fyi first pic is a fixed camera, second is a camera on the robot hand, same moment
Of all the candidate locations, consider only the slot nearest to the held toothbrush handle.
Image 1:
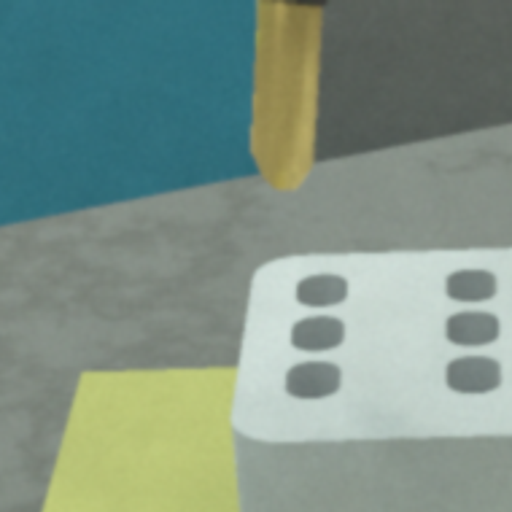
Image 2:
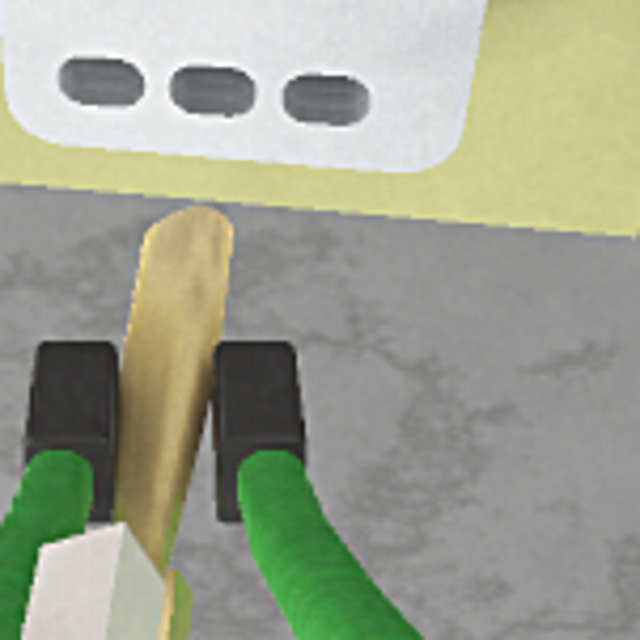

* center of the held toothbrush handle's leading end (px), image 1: [281, 180]
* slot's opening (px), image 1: [317, 333]
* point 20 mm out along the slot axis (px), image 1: [309, 219]
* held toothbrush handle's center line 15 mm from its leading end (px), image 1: [285, 90]
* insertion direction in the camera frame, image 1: [0.04, 0.84, 0.54]
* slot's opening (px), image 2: [213, 91]
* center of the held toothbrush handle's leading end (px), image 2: [190, 222]
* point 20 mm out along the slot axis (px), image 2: [198, 171]
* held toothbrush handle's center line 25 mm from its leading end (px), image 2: [175, 327]
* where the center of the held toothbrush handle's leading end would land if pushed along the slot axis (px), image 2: [210, 114]
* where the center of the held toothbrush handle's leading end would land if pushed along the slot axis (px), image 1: [292, 333]

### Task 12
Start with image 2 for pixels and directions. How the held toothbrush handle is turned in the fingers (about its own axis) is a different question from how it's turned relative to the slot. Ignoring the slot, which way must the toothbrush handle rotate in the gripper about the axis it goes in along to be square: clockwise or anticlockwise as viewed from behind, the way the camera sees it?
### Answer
clockwise

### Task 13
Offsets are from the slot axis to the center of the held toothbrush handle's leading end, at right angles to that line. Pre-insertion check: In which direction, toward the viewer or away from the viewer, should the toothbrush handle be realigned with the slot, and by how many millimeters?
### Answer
Toward the viewer, 4.1 mm

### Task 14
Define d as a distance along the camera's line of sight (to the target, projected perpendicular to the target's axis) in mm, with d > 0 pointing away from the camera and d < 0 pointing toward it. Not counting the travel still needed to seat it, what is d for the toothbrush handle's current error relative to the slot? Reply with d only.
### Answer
4.1

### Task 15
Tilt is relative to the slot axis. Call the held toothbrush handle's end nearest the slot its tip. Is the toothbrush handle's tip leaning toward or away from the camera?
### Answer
It's leaning away from the camera.

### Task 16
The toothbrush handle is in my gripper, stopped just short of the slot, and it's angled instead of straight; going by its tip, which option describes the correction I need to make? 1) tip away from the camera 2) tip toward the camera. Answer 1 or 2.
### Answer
2

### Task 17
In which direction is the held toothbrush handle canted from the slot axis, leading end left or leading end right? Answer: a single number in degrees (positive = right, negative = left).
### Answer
-1.1

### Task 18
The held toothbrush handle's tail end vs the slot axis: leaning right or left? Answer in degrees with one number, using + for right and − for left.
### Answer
+1.1

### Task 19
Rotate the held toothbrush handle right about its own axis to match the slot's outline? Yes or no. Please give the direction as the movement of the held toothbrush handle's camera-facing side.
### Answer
yes

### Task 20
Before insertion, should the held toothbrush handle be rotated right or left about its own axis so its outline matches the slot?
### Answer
right

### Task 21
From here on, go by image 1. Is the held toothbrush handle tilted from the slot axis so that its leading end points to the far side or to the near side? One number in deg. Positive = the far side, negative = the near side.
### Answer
+2.5

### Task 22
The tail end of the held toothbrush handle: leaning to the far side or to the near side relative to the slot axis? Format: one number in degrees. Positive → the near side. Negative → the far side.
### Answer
+2.5

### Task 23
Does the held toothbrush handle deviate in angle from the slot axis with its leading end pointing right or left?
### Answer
left

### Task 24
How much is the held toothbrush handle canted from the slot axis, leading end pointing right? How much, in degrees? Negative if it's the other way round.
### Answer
-6.7
